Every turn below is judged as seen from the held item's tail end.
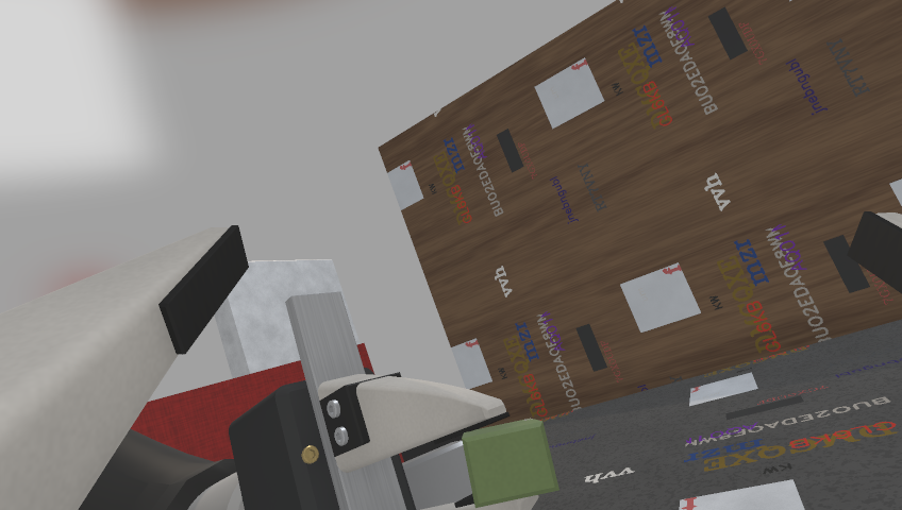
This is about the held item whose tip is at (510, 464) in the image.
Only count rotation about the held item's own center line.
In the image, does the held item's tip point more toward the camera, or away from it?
toward
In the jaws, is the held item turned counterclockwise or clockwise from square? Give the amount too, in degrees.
9 deg counterclockwise
